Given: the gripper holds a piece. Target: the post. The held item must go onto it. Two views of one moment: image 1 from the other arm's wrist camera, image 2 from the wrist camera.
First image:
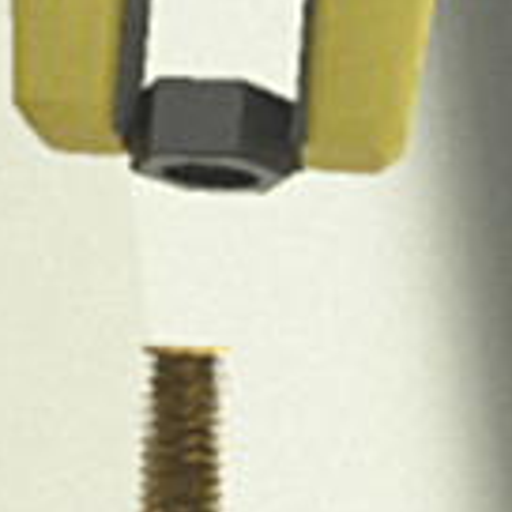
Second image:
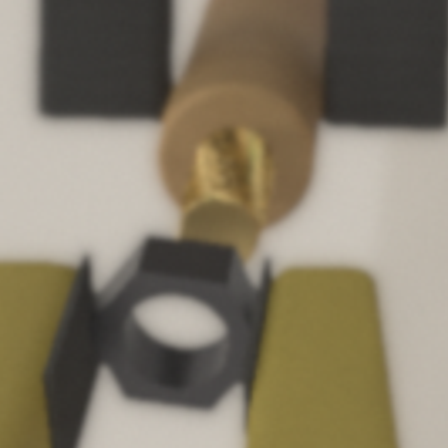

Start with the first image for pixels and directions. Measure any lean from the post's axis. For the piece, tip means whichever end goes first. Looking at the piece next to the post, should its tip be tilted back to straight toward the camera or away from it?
Its tip should be tilted back away from the camera.

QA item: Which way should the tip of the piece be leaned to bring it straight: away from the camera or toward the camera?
The tip should be leaned 9° away from the camera.

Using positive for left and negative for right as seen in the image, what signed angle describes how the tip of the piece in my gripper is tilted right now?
3°

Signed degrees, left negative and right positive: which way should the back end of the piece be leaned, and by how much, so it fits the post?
-3°
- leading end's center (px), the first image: (210, 176)
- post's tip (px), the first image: (185, 345)
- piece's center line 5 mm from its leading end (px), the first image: (216, 101)
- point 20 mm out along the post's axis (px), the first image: (195, 34)
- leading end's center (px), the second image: (184, 301)
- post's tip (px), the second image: (218, 236)
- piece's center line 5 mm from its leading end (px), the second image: (175, 343)
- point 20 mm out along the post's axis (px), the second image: (191, 352)
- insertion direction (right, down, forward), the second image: [-0.04, -0.40, 0.92]
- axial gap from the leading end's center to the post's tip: 0.0110 m
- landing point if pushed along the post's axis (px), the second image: (200, 241)
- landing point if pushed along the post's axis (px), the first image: (205, 346)

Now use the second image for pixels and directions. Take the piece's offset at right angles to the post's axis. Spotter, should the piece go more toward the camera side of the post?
Yes

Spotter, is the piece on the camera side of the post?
No
